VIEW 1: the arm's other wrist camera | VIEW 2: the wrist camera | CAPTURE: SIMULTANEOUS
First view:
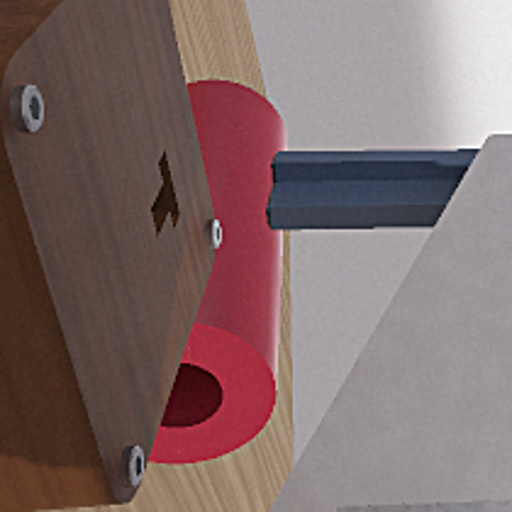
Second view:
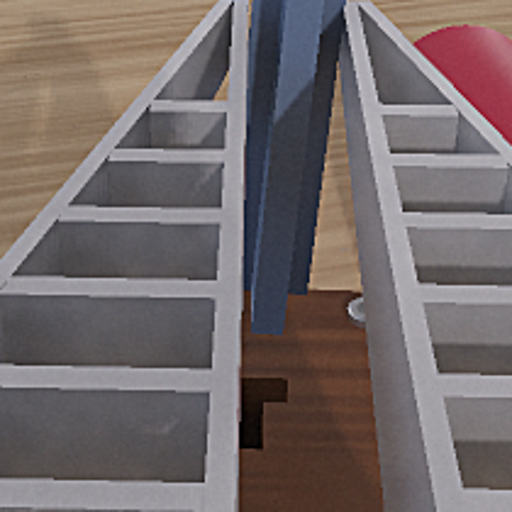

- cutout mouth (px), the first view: [163, 202]
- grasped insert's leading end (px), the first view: [270, 199]
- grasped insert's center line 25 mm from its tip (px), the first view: [432, 197]
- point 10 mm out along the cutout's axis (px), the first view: [229, 197]
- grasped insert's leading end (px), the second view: [265, 307]
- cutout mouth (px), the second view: [245, 411]
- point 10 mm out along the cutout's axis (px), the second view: [245, 354]
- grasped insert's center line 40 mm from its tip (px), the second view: [296, 38]
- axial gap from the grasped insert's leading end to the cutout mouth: 0.0155 m
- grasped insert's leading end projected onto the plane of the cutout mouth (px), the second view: [263, 396]
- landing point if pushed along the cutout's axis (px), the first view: [171, 207]

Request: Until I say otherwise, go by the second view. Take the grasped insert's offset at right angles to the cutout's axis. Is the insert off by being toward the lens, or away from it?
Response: Away from the lens, 2.6 mm.

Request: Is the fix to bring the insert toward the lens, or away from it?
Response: Toward the lens, 2.6 mm.

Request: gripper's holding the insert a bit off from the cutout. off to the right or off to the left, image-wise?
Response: to the right

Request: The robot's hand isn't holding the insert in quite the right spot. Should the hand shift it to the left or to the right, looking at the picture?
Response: It should shift it to the left.

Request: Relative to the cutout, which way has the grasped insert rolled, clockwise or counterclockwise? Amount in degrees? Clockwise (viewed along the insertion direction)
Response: 0°

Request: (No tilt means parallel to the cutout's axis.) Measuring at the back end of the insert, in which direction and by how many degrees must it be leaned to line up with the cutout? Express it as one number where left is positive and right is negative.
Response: +4°

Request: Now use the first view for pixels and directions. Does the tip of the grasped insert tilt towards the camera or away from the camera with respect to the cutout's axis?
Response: towards

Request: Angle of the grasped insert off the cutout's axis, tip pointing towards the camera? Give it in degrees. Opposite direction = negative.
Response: 2

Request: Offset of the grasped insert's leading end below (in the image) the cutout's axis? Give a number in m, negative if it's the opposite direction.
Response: 0.0009

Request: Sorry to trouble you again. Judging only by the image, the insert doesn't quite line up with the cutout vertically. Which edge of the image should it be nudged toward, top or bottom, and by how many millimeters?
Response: Top, 0.9 mm
